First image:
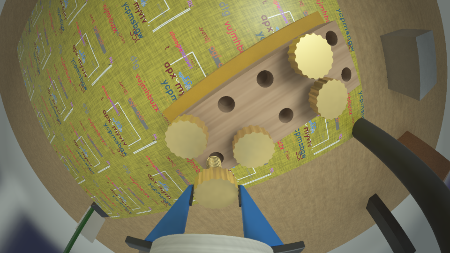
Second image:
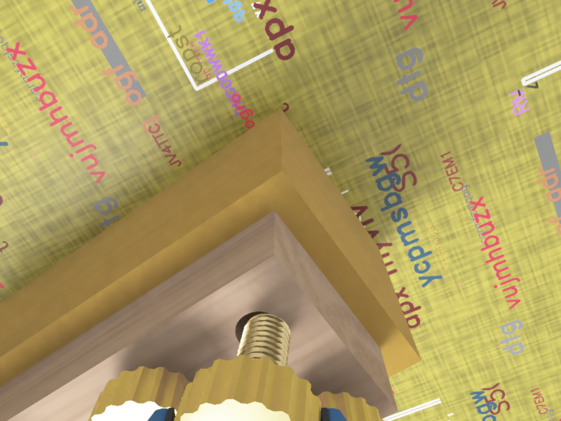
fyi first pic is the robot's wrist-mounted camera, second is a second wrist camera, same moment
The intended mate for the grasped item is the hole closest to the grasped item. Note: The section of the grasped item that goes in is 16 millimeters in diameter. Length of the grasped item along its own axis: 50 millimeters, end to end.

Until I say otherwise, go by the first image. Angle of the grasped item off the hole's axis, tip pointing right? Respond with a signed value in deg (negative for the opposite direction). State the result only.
-6
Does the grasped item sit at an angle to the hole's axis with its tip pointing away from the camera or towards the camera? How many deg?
1° away
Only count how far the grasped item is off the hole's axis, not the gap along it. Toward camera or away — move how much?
2.6 mm toward the camera.
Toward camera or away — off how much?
2.6 mm away from the camera.
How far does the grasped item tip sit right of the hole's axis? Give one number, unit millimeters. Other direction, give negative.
-2.7
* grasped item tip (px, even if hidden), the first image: (213, 161)
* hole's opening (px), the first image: (216, 158)
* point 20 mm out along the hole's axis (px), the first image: (215, 169)
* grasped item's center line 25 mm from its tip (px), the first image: (214, 176)
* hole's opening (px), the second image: (259, 331)
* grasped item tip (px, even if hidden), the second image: (267, 331)
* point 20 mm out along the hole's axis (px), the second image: (256, 371)
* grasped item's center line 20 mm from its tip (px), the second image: (259, 373)
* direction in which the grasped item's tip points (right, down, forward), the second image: [0.10, -0.41, 0.91]
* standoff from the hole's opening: 3.2 mm
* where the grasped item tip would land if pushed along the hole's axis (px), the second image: (267, 326)
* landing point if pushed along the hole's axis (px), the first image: (213, 159)
